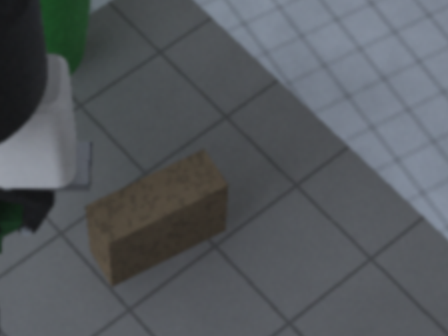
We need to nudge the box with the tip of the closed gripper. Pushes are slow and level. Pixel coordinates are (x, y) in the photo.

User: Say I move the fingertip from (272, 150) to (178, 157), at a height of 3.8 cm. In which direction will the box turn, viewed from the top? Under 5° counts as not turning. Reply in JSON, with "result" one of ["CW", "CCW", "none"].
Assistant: {"result": "CCW"}
